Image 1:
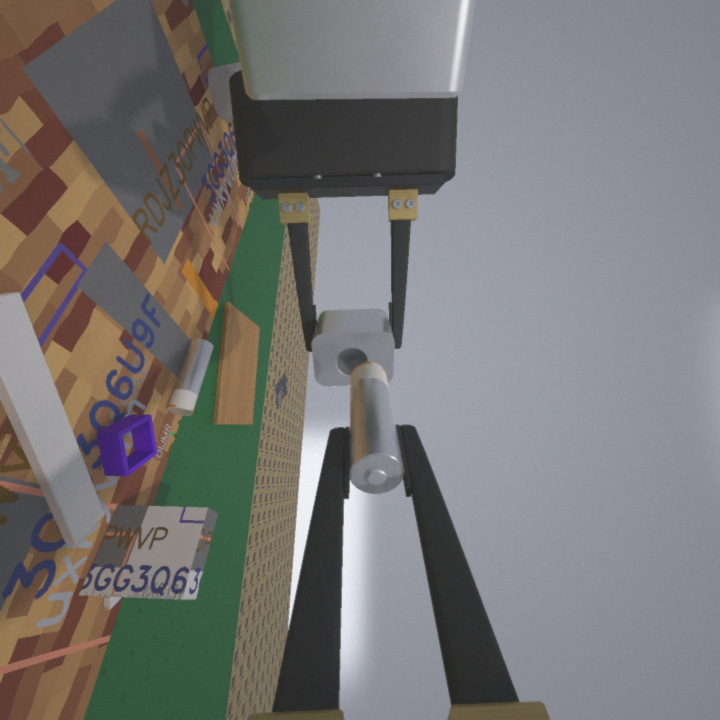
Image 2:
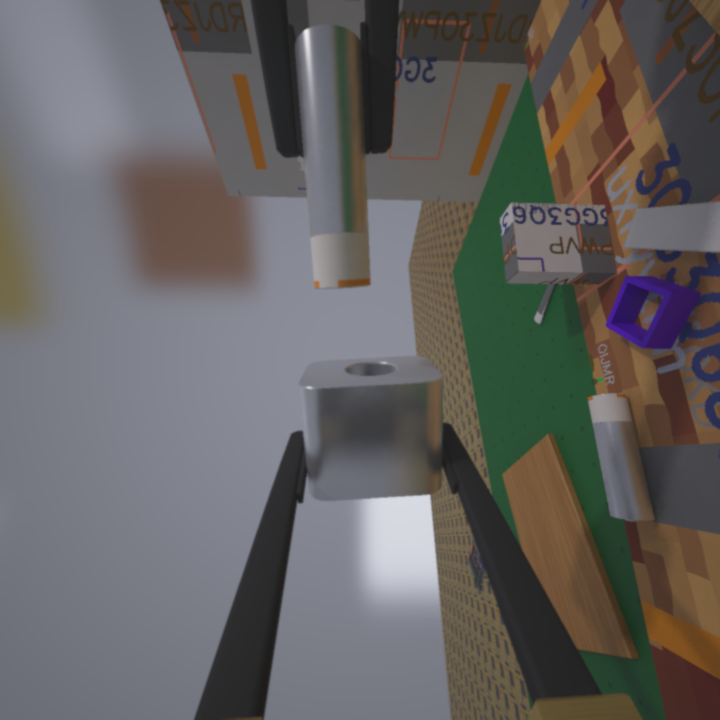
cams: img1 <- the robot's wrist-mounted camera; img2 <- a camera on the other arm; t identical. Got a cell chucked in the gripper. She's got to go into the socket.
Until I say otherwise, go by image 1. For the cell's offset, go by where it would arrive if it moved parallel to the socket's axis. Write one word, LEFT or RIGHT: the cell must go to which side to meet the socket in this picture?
LEFT
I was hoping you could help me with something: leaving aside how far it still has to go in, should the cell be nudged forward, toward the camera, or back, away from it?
back
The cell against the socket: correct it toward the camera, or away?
away
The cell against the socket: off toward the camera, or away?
toward the camera
